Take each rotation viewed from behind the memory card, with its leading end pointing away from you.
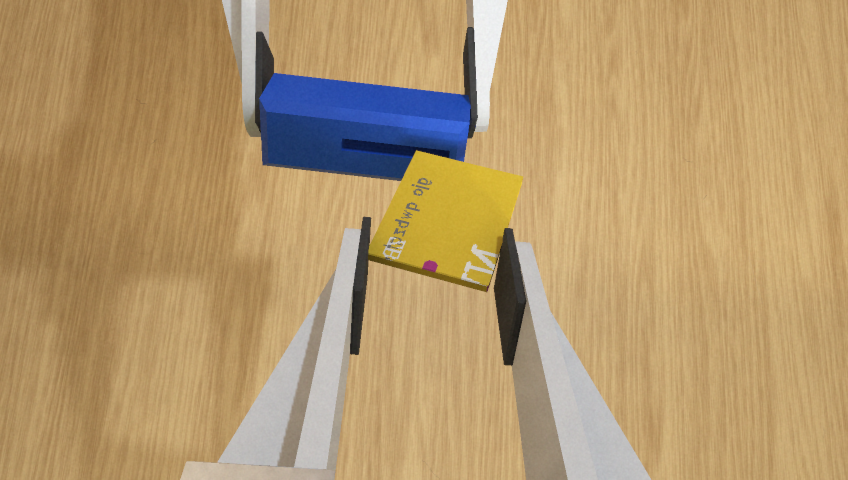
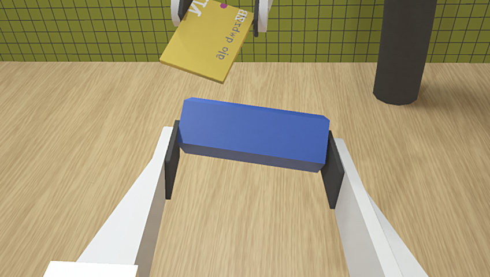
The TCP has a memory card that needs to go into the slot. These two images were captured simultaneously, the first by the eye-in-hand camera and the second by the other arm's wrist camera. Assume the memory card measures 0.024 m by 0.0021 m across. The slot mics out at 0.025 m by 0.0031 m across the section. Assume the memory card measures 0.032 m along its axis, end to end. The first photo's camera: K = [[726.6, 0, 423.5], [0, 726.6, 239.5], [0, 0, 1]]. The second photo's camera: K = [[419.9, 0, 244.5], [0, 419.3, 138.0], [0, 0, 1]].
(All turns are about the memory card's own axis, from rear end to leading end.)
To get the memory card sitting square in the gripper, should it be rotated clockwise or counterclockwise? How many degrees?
2 deg clockwise

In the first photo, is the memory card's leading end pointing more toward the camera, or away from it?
away
